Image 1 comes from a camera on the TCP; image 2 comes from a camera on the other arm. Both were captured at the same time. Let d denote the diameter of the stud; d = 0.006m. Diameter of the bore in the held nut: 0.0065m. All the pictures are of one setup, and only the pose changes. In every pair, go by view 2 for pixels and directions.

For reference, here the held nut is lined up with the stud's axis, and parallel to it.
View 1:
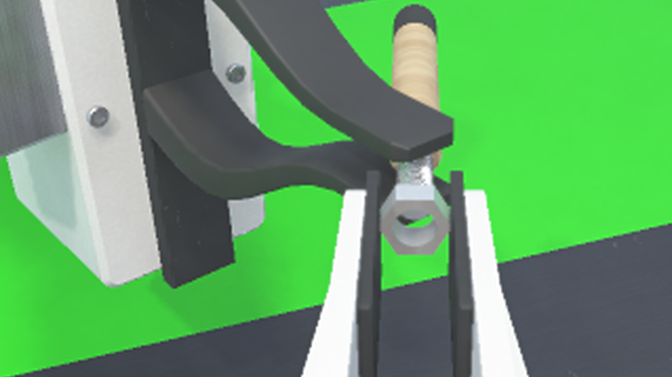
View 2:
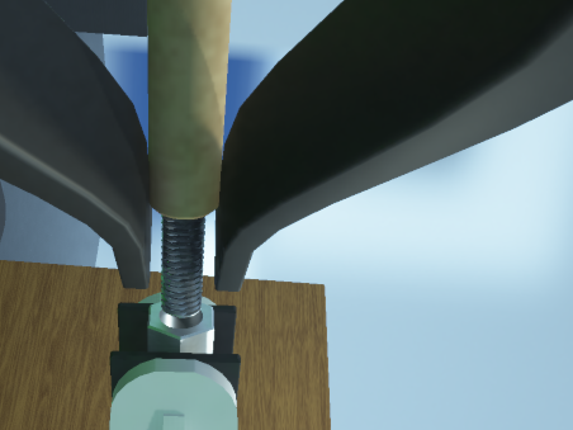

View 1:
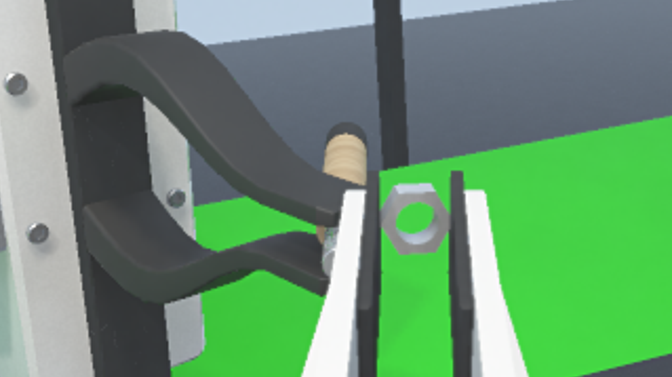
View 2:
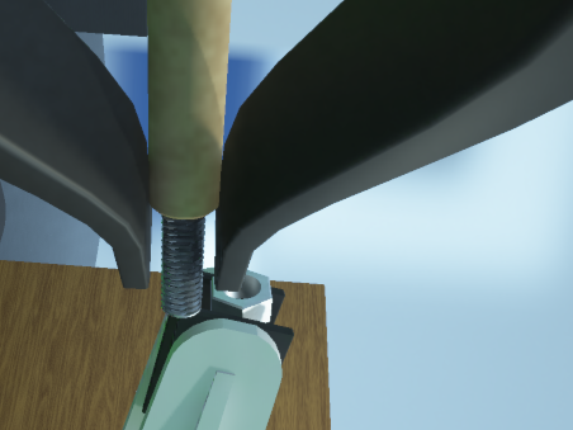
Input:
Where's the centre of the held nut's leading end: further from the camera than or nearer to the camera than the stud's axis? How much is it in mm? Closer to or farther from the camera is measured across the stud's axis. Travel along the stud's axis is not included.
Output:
further, 12.1 mm

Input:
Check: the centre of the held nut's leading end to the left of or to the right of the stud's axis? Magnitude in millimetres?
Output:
right, 9.0 mm
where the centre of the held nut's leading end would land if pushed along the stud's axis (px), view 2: [243, 267]
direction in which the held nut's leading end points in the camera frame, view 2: [-0.01, -0.72, -0.70]
